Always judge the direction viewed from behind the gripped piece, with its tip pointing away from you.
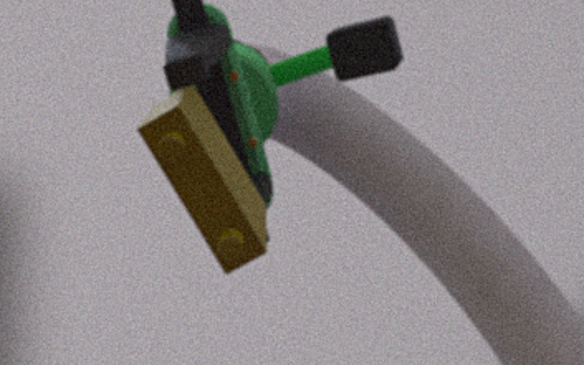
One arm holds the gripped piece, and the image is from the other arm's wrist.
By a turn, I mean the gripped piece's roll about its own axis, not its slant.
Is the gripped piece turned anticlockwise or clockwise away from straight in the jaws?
Clockwise
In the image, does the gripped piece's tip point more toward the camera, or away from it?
Toward
